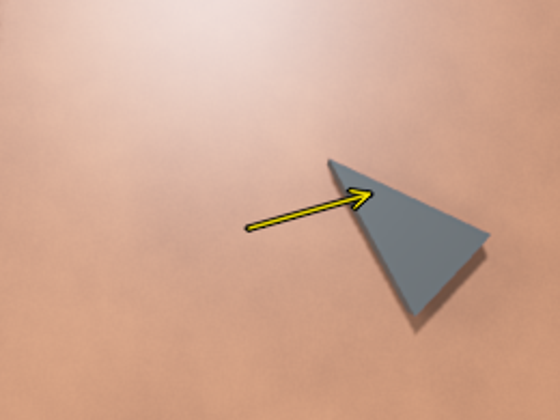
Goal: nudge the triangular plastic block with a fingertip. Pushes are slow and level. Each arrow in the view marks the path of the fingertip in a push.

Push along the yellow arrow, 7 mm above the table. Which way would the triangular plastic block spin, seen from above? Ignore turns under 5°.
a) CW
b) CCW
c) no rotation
a
